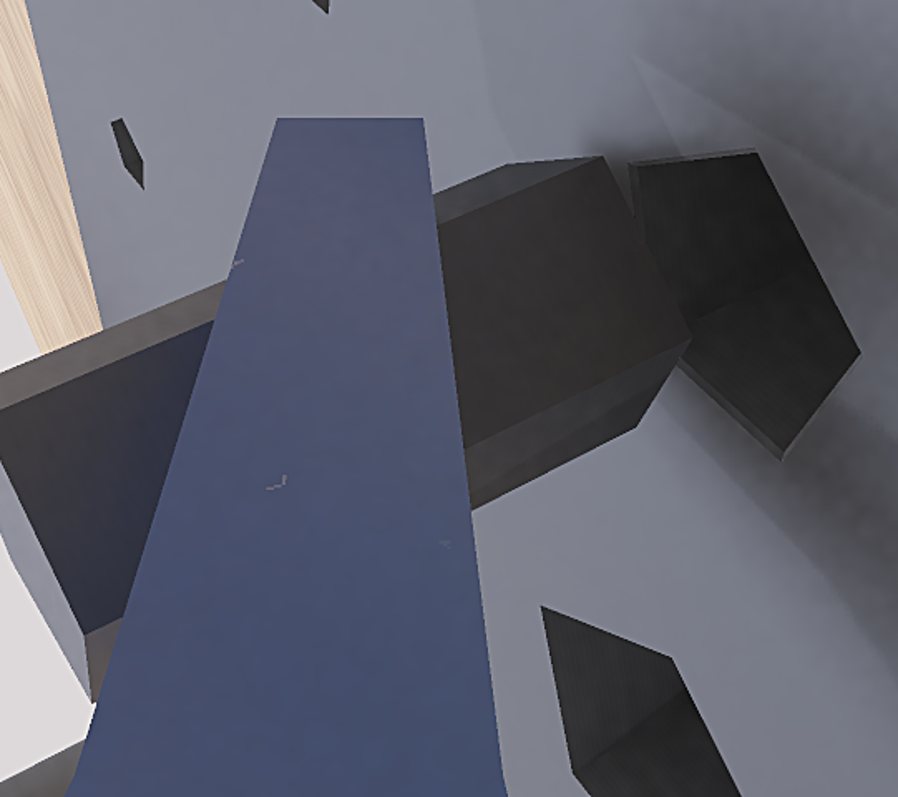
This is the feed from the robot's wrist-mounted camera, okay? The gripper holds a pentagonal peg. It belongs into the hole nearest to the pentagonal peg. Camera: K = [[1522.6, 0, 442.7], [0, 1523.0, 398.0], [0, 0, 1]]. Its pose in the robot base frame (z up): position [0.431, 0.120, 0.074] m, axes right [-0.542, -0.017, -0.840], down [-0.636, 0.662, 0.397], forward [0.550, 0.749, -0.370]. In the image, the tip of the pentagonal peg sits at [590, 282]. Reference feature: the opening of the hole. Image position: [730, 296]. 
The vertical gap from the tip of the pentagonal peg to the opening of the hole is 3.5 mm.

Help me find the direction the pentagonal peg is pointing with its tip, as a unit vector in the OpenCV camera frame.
[0.84, -0.40, 0.37]
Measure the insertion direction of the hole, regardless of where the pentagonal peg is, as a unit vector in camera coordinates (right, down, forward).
[0.84, -0.40, 0.37]
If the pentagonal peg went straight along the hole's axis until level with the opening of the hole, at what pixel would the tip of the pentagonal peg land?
[650, 255]
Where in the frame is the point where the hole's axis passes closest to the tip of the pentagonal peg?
[668, 326]
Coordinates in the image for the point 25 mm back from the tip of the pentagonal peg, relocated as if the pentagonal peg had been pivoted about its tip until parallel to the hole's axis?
[96, 509]
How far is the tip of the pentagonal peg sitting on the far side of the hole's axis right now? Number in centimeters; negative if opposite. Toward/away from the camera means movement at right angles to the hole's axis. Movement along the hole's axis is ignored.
0.47
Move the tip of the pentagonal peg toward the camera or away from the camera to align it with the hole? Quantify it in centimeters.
Toward, 0.47 cm
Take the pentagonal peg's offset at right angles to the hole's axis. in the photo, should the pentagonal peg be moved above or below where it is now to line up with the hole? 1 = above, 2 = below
2
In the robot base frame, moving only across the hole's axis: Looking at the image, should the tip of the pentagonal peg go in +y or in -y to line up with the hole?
-y
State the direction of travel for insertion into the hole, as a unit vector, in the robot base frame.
[0.00, 0.00, -1.00]
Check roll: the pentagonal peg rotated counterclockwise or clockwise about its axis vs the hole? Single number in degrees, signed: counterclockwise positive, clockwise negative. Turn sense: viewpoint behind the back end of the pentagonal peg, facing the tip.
-1
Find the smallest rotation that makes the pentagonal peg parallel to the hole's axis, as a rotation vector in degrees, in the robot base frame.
[0, 0, 0]
